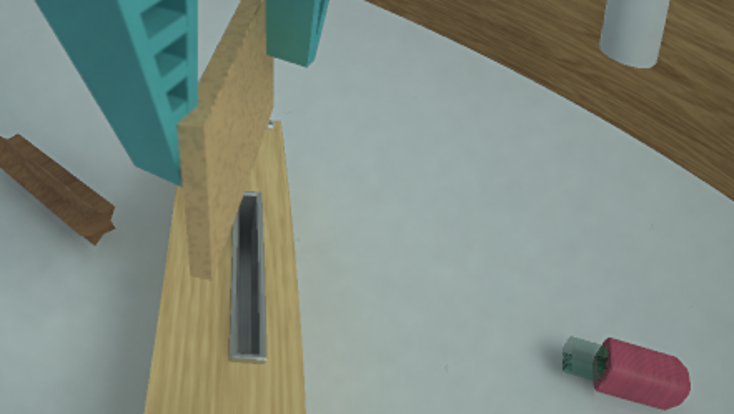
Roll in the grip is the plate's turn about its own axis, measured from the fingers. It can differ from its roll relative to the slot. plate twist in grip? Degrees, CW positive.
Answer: -19°
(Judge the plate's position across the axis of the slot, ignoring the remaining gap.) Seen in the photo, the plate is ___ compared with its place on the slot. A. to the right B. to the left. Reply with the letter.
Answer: B
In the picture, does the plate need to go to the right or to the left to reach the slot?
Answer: It needs to go to the right.
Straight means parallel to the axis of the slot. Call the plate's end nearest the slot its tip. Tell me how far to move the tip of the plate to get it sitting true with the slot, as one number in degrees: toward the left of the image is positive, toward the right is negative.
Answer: 5°
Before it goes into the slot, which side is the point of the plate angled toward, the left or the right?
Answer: It's angled toward the right.
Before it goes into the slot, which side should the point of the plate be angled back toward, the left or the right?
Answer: It should be angled back toward the left.
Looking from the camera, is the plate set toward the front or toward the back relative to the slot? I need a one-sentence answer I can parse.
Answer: It is set toward the front.
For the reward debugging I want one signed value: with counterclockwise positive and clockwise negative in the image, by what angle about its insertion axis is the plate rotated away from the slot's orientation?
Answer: -14°
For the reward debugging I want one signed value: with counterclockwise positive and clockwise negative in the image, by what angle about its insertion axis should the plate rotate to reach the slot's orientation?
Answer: 14°
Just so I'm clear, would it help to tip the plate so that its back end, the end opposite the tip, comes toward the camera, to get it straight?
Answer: No
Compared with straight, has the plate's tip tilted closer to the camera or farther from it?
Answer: Farther from the camera.
